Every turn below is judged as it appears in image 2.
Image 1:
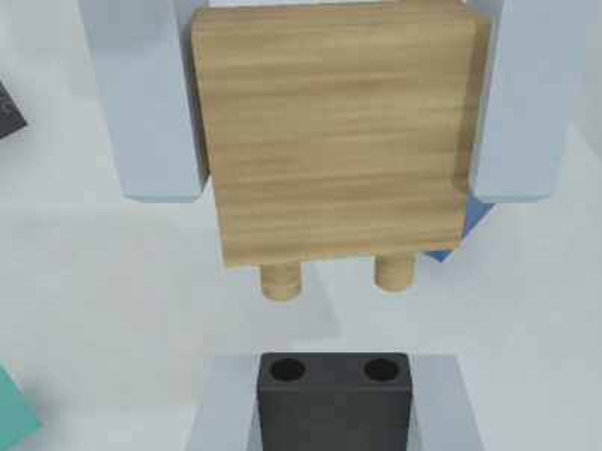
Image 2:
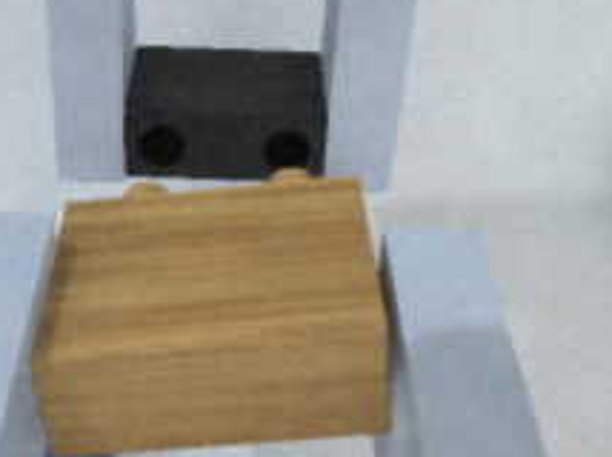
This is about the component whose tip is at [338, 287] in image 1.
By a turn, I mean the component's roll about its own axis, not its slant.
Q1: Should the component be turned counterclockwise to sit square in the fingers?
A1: No
